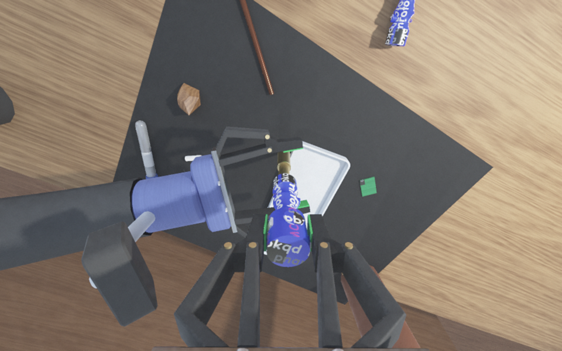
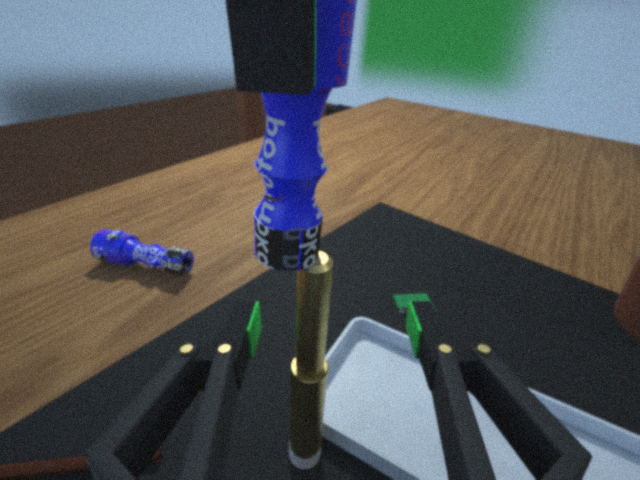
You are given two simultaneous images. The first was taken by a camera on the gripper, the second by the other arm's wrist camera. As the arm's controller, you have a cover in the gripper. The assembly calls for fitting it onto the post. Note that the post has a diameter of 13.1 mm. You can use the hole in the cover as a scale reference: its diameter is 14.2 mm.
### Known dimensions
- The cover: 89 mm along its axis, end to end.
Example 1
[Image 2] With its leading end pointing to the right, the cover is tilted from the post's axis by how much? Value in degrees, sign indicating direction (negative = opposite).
-2.2
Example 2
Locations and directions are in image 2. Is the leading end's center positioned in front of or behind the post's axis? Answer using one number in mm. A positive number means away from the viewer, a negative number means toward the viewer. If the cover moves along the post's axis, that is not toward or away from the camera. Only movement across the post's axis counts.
2.3
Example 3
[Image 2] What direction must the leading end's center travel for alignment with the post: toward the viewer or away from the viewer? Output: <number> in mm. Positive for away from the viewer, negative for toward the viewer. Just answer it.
-2.3
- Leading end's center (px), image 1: (284, 183)
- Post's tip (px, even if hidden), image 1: (284, 192)
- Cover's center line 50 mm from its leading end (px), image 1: (286, 214)
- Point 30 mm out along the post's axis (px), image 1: (284, 209)
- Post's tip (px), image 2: (315, 257)
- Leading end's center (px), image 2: (287, 252)
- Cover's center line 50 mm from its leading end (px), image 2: (293, 110)
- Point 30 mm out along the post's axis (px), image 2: (319, 181)
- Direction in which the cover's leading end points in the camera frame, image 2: [-0.10, 0.83, 0.54]
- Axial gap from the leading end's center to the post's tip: 0.6 mm
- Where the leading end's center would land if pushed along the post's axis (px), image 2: (287, 253)
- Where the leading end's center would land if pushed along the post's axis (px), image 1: (284, 183)
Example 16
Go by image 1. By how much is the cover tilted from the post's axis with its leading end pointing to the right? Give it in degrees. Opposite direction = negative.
-0.7
